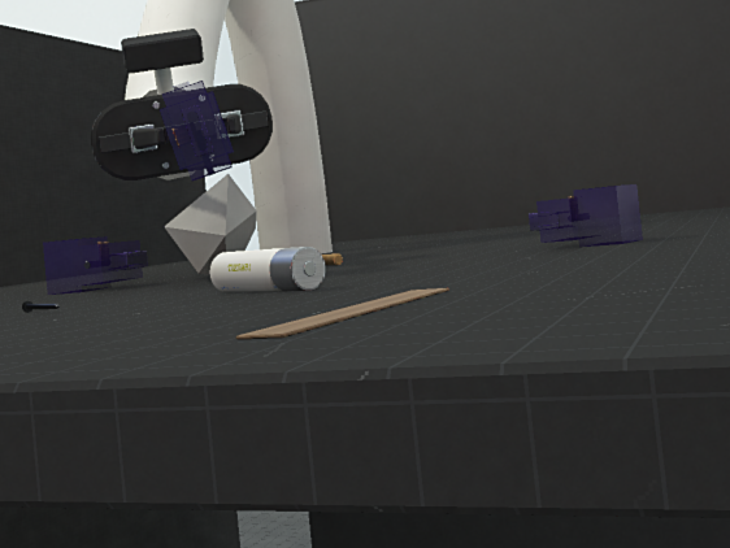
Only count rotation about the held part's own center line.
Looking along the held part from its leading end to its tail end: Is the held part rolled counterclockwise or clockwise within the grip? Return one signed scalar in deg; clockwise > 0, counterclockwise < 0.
-10
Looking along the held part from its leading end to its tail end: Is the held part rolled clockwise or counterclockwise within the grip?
counterclockwise
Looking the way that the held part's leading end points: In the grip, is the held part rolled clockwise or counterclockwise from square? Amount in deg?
10° clockwise
